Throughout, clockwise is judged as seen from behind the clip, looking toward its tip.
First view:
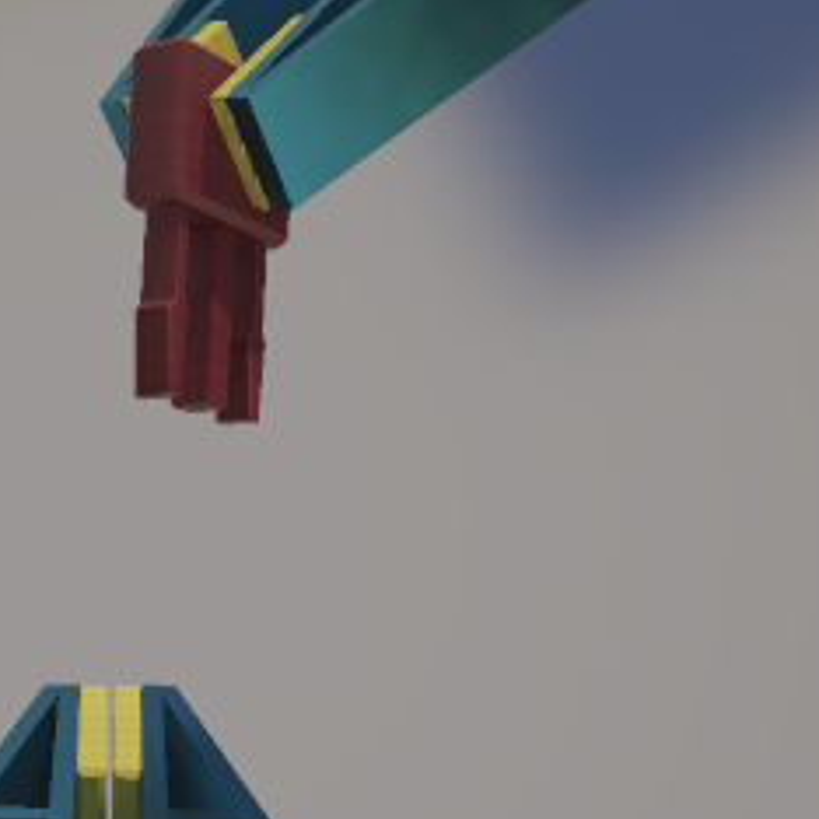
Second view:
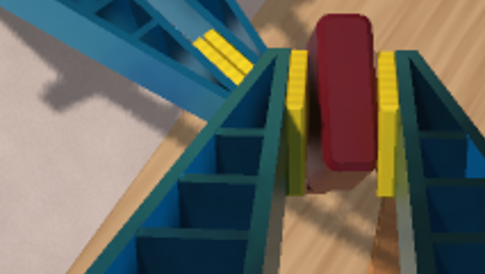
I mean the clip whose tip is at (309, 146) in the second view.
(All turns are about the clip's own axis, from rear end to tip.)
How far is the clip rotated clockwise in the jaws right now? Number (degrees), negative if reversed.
-4
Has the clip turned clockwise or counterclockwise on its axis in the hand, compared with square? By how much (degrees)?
4 degrees counterclockwise
